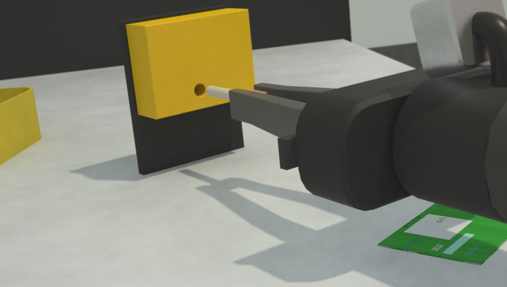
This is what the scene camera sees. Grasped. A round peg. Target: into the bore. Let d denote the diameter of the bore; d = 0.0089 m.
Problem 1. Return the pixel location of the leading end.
(210, 90)
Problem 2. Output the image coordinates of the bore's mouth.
(200, 90)
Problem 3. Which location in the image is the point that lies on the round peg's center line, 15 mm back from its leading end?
(222, 93)
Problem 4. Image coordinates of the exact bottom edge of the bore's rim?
(199, 96)
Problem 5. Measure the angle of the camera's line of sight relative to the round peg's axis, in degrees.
33
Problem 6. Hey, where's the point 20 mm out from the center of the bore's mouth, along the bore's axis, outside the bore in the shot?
(216, 93)
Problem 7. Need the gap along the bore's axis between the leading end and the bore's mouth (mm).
10.6
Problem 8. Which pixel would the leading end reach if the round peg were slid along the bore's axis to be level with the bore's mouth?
(202, 89)
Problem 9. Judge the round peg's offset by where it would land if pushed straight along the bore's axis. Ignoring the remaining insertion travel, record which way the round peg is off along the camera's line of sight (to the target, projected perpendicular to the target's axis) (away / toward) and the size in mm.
Away, 1.3 mm
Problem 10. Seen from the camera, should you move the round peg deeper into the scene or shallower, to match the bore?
Shallower
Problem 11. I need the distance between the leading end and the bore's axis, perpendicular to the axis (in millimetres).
1.5
